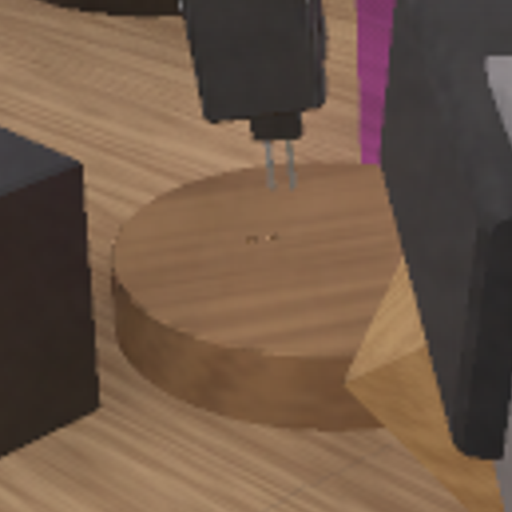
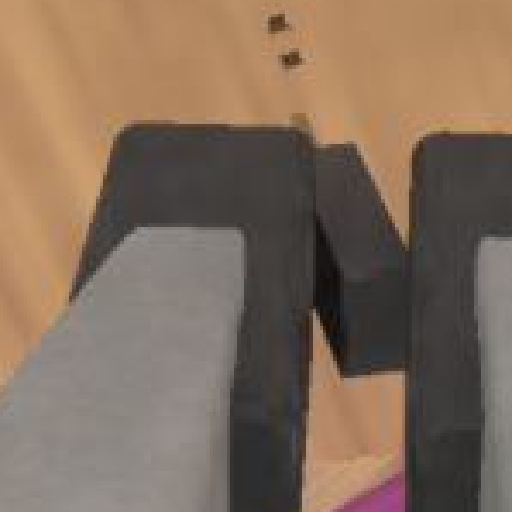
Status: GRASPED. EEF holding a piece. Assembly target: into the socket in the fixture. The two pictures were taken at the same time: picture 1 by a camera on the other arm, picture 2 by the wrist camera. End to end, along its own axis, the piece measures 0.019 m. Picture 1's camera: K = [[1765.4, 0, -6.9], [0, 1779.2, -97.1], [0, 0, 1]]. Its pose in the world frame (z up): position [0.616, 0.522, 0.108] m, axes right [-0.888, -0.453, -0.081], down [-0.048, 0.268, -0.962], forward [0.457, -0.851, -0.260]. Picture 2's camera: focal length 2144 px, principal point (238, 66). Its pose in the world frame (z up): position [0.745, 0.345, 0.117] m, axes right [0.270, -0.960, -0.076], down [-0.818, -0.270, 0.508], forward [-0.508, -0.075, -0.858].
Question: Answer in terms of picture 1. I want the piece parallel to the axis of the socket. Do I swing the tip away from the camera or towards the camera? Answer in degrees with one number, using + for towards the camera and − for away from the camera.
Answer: -15

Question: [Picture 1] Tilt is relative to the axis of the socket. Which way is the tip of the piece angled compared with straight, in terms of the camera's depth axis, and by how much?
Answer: Toward the camera, 15°

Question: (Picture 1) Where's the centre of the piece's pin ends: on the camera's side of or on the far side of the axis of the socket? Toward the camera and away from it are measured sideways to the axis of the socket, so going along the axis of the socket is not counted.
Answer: far side

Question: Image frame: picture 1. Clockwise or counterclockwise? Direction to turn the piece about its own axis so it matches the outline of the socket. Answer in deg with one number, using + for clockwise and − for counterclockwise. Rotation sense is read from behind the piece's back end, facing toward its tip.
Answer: -20
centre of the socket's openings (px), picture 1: (262, 239)
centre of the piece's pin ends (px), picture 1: (282, 189)
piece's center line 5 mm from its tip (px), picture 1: (278, 148)
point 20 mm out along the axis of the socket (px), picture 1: (255, 85)
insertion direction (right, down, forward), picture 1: [0.08, 0.96, 0.26]
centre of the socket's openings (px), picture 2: (285, 43)
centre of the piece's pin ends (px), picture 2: (297, 139)
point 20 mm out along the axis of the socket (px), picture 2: (262, 243)
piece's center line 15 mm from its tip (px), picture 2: (359, 280)
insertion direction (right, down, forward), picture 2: [0.08, -0.51, 0.86]
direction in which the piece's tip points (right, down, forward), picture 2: [-0.18, -0.44, 0.88]
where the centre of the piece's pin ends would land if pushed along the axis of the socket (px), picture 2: (303, 83)
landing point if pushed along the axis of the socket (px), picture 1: (284, 235)
